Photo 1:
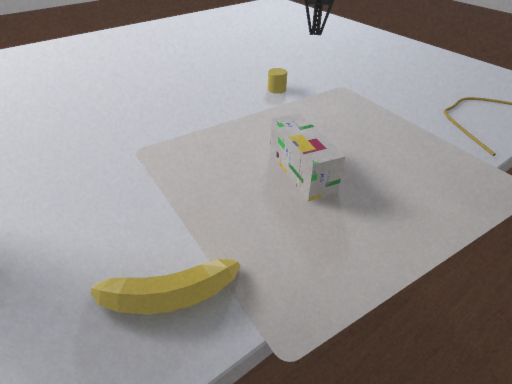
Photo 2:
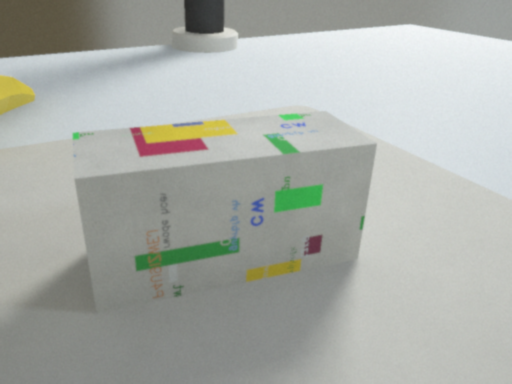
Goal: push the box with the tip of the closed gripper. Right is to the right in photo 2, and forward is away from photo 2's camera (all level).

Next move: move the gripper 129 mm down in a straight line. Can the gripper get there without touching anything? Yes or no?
No
